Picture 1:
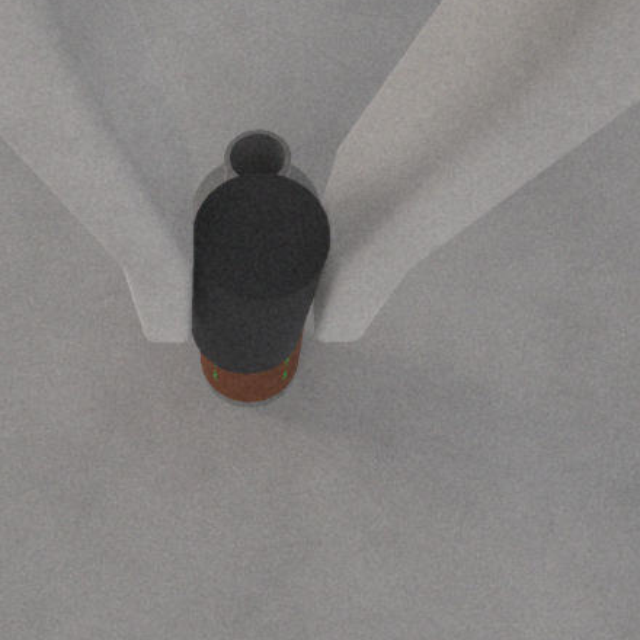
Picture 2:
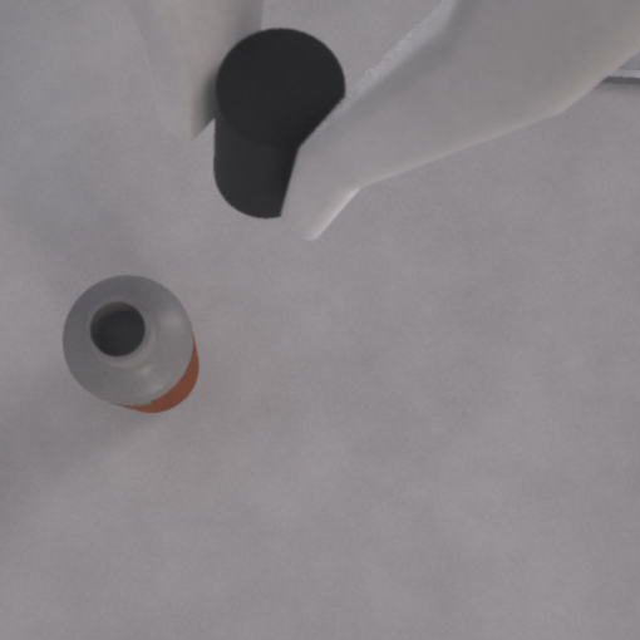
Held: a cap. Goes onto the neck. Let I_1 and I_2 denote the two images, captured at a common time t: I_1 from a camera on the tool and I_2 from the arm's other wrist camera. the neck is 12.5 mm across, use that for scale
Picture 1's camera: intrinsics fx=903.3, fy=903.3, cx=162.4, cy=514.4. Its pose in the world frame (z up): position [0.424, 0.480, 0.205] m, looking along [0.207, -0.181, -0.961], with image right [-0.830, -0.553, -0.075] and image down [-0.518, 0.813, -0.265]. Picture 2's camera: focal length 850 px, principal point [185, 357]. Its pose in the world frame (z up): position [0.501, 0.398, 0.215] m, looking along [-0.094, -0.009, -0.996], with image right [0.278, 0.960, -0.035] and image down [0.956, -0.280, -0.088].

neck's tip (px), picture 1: [257, 157]
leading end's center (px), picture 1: [246, 321]
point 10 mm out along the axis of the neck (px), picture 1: [259, 120]
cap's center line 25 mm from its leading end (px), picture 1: [258, 249]
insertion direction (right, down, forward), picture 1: [0.07, 0.26, 0.96]
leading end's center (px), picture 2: [265, 169]
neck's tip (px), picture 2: [117, 329]
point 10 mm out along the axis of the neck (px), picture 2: [111, 322]
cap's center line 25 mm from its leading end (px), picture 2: [278, 100]
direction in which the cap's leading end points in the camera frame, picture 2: [0.02, 0.18, 0.98]
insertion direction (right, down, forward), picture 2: [0.03, 0.09, 1.00]
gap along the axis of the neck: 9 mm
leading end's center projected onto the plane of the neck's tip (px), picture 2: [263, 184]
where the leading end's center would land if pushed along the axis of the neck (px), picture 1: [245, 345]
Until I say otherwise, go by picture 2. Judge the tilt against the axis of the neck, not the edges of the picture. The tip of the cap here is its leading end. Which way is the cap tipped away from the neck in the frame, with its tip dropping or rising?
dropping
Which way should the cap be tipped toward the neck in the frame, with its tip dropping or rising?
rising
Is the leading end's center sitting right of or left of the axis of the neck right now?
right
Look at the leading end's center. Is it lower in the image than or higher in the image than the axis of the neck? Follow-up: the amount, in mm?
higher, 27 mm
